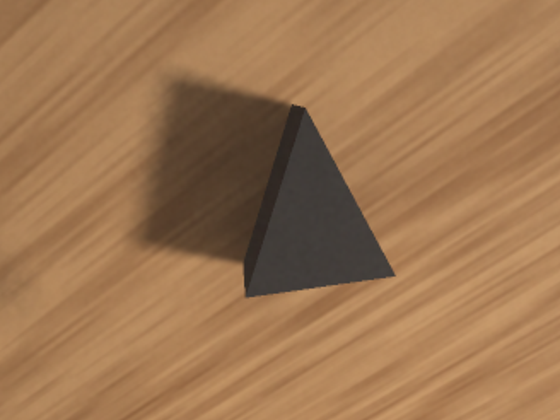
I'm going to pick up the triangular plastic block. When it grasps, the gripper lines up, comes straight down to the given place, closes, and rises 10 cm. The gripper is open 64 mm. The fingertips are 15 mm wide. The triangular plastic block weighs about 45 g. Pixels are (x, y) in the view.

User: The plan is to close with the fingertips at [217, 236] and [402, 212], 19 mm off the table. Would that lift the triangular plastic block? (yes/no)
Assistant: yes
